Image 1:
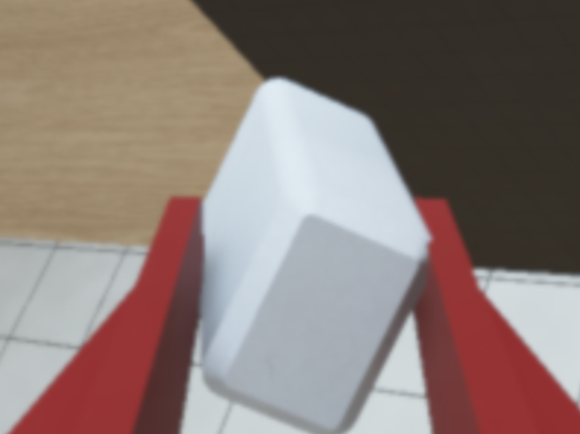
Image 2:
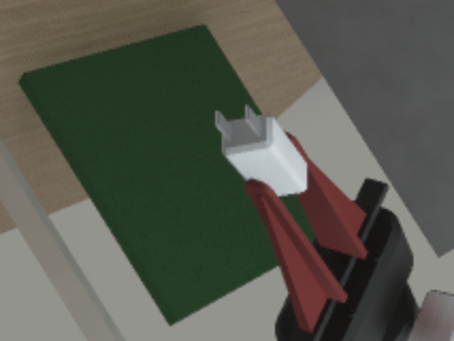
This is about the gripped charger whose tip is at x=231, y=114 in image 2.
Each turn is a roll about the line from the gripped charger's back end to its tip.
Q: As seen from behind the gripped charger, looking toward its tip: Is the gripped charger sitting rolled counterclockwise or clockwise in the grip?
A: Clockwise
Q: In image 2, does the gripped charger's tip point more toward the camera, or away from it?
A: Toward
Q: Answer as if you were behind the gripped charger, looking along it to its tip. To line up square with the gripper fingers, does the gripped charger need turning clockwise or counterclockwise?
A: Counterclockwise
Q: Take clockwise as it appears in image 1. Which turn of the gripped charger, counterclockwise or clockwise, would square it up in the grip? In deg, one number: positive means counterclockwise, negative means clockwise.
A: +25
